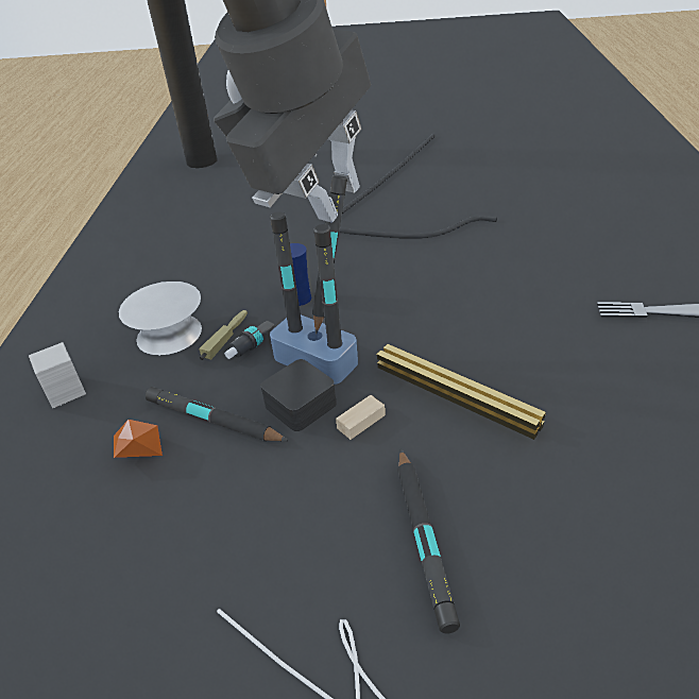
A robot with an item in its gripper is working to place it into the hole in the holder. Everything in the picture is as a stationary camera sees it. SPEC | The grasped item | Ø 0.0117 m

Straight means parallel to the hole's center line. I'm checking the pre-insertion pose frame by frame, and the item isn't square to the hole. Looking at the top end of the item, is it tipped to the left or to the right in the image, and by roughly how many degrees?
To the right, about 15°

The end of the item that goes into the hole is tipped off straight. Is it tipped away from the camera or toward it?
toward

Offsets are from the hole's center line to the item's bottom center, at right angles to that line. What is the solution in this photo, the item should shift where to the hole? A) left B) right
A
